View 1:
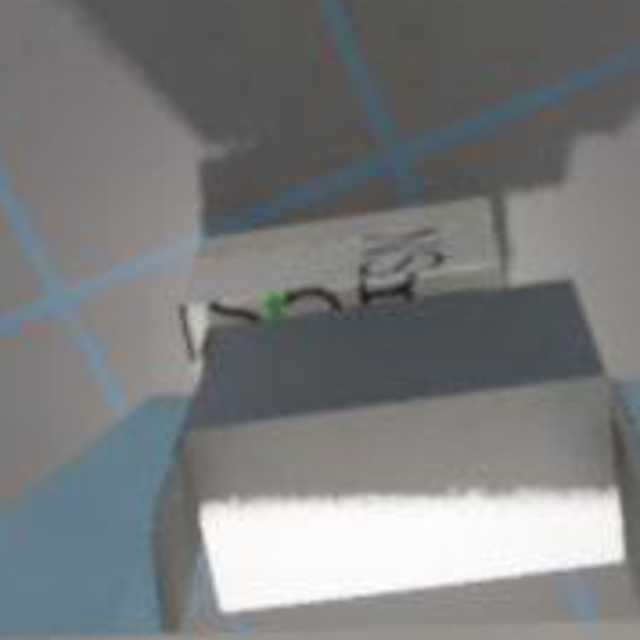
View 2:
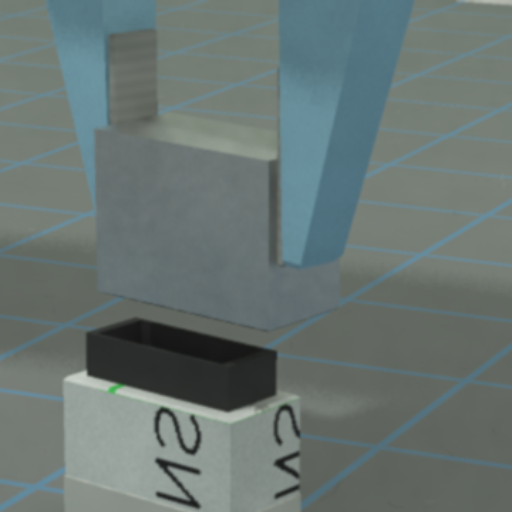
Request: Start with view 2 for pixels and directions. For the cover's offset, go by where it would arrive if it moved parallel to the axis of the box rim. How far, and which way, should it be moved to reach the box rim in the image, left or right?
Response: 6.4 mm left

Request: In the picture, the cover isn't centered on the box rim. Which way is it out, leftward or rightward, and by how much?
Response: Rightward, 6.4 mm

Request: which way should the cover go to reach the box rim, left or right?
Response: left

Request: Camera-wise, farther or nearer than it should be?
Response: Nearer

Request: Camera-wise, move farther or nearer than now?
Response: Farther

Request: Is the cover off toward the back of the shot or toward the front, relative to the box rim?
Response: Toward the front
